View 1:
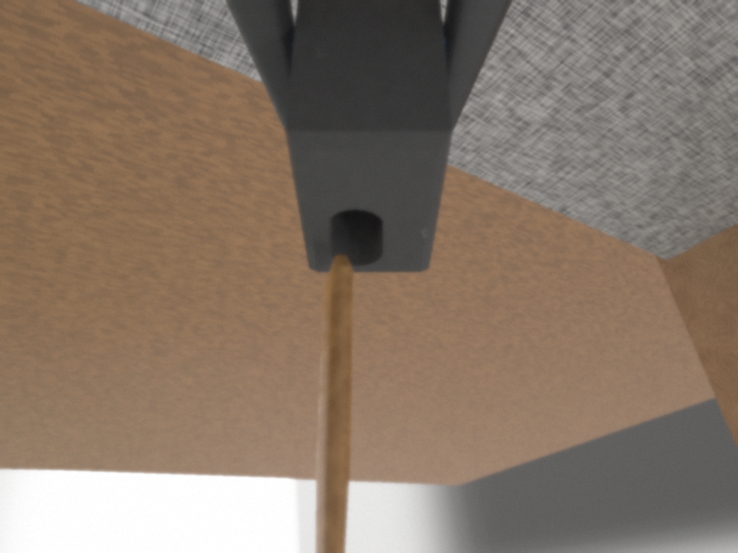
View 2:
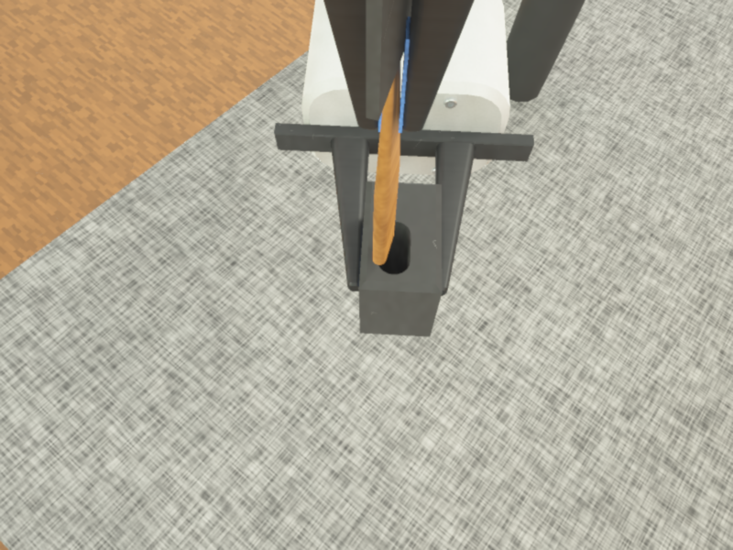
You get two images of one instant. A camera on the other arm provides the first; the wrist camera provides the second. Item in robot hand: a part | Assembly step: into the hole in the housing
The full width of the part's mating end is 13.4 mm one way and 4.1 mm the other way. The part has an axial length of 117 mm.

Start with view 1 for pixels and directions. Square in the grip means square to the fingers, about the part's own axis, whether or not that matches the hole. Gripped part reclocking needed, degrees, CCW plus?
+13°
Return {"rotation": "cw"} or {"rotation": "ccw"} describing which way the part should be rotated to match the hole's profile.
{"rotation": "ccw"}
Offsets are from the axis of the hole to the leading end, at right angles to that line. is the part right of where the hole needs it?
no
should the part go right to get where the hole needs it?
yes
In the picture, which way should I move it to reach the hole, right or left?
right
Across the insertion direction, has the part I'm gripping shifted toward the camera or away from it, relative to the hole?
It has shifted away from the camera.
